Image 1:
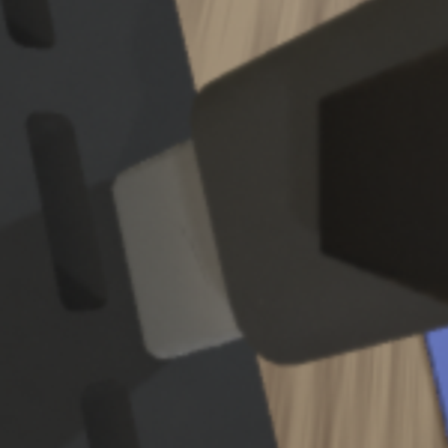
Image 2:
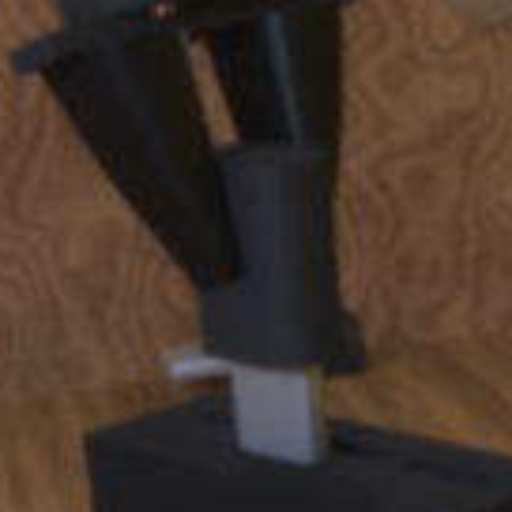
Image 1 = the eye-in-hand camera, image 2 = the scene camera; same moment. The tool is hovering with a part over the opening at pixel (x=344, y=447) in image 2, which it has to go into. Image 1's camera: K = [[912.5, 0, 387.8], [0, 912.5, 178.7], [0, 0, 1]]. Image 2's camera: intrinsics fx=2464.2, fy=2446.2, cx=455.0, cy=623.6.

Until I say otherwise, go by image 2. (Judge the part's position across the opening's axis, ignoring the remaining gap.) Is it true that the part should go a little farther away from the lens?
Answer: Yes
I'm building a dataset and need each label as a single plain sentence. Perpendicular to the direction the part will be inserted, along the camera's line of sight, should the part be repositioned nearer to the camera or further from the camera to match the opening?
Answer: It should be repositioned further from the camera.
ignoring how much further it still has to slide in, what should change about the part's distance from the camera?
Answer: make it farther
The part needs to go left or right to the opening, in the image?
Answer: Right
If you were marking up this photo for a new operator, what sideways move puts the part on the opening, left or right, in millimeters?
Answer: Right, 14.6 mm
